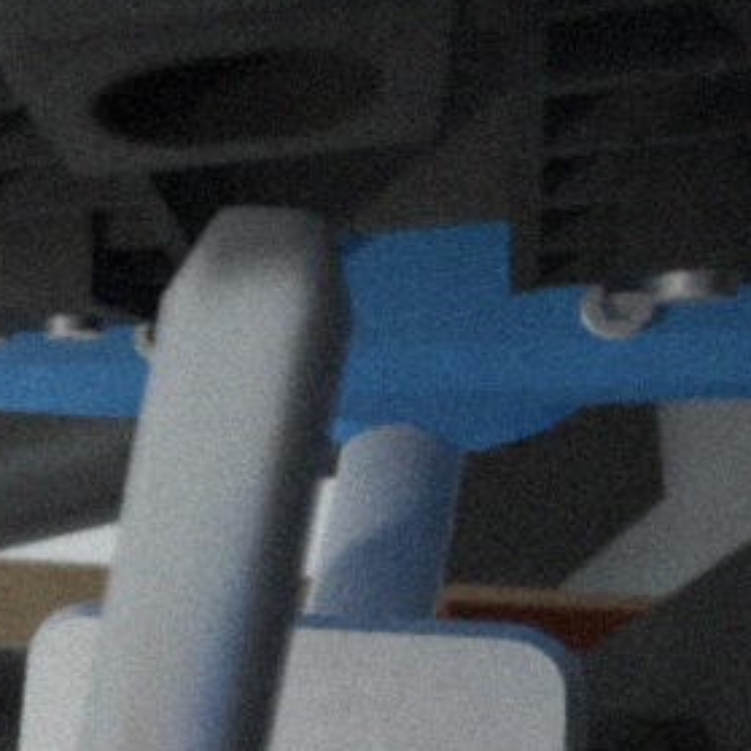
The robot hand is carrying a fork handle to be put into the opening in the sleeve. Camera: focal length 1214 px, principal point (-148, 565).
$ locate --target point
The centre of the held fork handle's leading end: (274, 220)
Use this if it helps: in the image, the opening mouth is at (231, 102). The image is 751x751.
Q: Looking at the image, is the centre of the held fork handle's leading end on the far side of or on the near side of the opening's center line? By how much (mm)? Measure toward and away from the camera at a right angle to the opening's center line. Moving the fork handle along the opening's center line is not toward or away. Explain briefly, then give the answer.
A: Leading end at (274, 220), opening at (231, 102)
Gap along the axis ≈ 3.3 mm
Pushed straight in, it lands at (276, 145)
Its miss has a component of 47.0 px to the far side
Scale that way ≈ 9.29 px/mm
Offset = 47.0 / 9.29 = 5.1 mm
Answer: 5.1 mm to the far side

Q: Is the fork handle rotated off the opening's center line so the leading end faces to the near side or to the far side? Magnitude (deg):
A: 1 degree to the near side

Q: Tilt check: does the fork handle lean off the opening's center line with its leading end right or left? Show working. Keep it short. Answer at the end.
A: Leading end at (274, 220)
20 mm back along its center line: (187, 665)
If it were straight, that would be at (261, 675)
The difference has a component of 74.9 px left
At about 23.79 px/mm, that's 74.9 / 23.79 = 3.1 mm
Its tail end leans asin(3.1 / 20) = 9° that way, so its leading end points right
Answer: right
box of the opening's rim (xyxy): [89, 47, 383, 147]
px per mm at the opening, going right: 25.8
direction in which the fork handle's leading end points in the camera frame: [0.18, -0.98, -0.03]
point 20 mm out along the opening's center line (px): (217, 593)
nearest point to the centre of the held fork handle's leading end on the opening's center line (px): (228, 183)
